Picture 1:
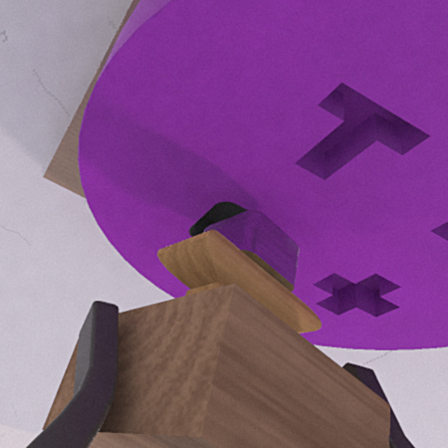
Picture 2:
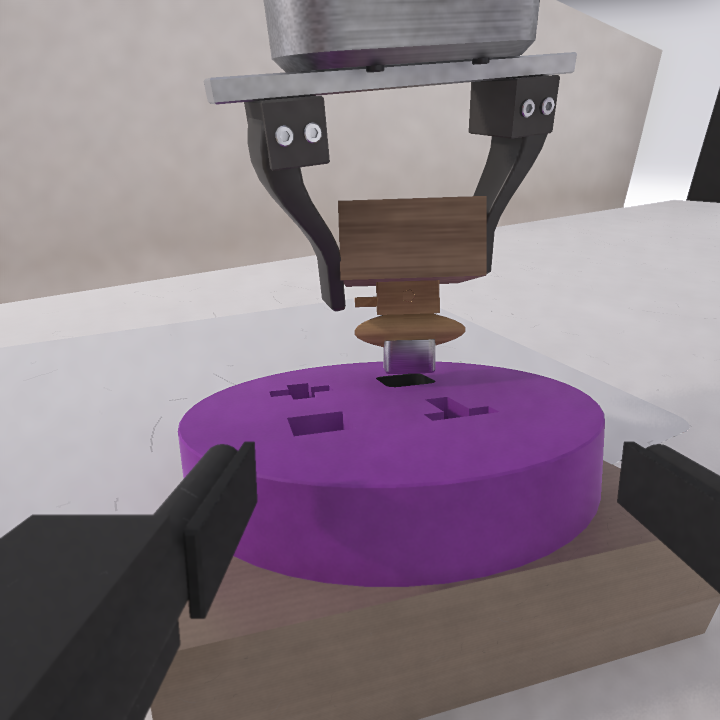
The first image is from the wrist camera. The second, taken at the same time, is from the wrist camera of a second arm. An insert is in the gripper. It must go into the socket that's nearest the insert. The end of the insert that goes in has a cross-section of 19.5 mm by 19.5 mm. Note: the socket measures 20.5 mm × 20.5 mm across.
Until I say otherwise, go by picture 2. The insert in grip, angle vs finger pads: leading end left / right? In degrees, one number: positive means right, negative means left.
-11.2
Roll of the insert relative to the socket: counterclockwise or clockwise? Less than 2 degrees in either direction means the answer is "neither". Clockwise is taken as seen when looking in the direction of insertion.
Clockwise
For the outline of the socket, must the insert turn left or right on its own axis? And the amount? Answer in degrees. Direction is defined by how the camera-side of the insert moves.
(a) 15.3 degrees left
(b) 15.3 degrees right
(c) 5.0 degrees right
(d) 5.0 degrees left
b
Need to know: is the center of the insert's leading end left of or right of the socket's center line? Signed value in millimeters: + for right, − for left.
1.6
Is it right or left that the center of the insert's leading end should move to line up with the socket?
Left
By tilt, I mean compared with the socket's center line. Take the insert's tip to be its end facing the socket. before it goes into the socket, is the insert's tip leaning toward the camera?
yes
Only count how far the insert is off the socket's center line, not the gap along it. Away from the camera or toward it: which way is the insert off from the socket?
toward
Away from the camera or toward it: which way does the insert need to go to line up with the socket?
away
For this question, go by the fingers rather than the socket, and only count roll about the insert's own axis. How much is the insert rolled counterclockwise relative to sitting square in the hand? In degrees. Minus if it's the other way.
-20.1
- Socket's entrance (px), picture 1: [233, 232]
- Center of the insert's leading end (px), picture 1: [251, 237]
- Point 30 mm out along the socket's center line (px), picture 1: [219, 326]
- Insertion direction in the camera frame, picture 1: [0.26, -0.74, 0.62]
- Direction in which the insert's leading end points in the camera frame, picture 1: [0.31, -0.76, 0.57]
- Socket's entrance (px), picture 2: [405, 379]
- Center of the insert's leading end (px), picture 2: [408, 370]
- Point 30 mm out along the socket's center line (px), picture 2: [403, 307]
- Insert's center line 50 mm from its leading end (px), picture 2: [406, 242]
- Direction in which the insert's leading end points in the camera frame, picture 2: [0.03, 0.99, 0.11]
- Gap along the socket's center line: 5.5 mm
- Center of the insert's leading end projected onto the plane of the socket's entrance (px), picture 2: [408, 383]
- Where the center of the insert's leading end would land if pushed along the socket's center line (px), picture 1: [253, 221]
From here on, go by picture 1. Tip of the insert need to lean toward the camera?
No
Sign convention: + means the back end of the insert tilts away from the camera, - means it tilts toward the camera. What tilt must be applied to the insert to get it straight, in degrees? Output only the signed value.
-2.4
